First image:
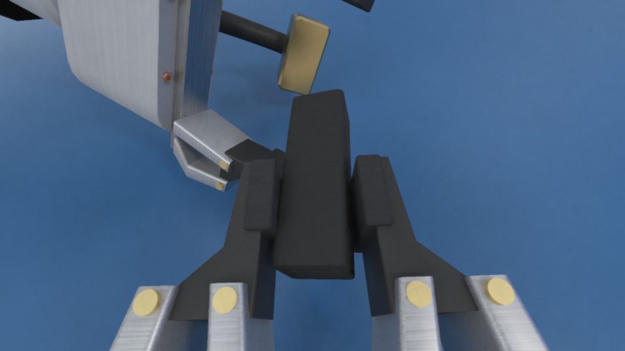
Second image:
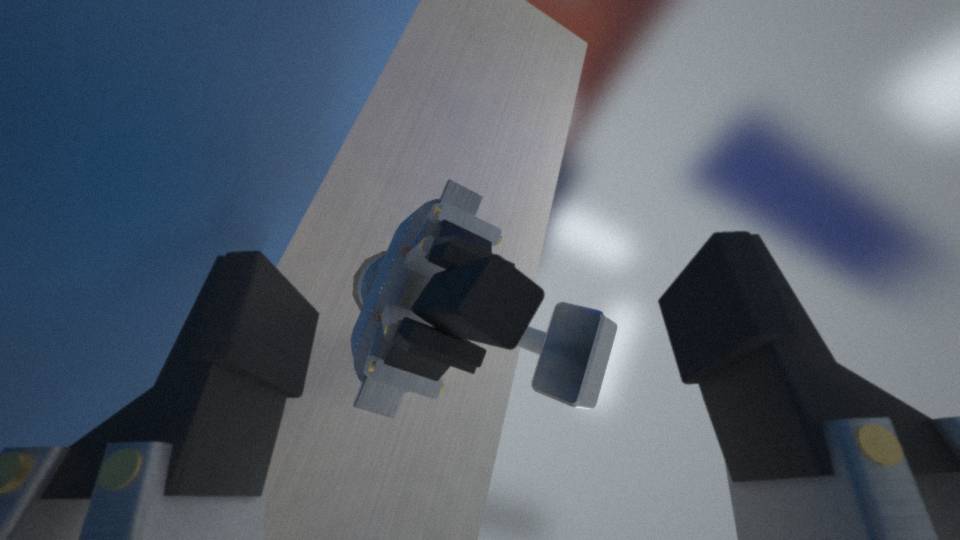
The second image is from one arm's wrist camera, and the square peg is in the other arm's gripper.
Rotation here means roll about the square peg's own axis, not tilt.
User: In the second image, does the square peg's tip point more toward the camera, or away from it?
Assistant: Toward
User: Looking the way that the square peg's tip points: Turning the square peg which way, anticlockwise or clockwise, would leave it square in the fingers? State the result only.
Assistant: Clockwise
